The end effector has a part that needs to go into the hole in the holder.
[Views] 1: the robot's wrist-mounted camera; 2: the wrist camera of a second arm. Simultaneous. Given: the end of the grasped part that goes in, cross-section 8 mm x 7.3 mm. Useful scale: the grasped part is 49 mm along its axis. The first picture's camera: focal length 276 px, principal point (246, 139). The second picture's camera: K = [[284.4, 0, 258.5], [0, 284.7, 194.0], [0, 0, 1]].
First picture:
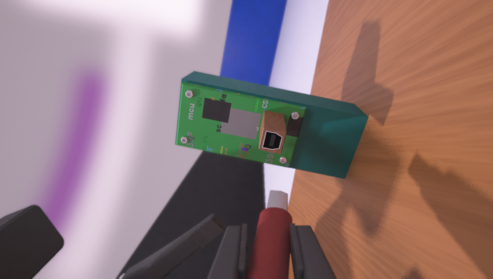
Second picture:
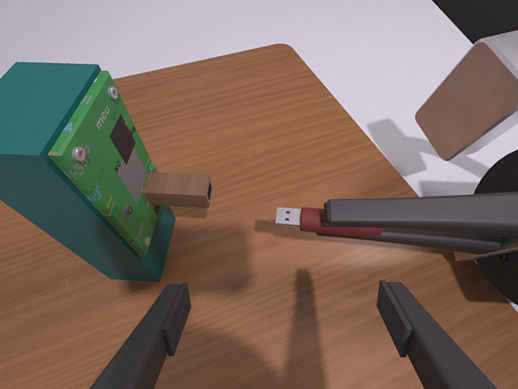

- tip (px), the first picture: (279, 198)
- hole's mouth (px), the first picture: (272, 141)
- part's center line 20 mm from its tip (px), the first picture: (273, 234)
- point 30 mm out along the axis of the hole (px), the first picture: (273, 169)
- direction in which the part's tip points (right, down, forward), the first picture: [0.20, -0.45, 0.87]
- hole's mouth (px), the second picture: (209, 191)
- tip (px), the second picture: (276, 217)
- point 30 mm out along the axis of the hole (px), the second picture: (268, 194)
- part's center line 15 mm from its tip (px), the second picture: (307, 219)
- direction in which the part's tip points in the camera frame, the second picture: [-0.98, -0.07, 0.18]
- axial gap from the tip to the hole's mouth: 34.4 mm
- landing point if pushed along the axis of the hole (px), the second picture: (207, 213)
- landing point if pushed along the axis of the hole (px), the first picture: (276, 160)
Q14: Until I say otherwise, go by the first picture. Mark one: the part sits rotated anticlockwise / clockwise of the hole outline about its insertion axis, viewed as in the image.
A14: anticlockwise
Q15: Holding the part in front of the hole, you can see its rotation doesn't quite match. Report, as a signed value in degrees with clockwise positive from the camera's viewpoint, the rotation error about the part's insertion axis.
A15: -13 degrees
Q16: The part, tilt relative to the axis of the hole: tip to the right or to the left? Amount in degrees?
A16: 7 deg right
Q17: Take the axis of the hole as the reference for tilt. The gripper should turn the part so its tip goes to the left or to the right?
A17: So the tip goes to the left.
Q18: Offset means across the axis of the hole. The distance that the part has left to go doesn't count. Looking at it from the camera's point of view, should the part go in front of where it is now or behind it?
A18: front
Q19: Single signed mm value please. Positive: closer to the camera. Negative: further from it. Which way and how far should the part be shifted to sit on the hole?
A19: 11.1
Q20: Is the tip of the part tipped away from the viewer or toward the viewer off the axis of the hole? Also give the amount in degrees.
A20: 4 deg toward
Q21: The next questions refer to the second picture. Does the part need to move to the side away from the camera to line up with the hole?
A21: Yes
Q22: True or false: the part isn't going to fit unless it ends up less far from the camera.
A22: False
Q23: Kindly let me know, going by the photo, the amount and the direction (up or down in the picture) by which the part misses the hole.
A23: Down, 11.1 mm
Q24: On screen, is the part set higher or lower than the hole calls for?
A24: lower
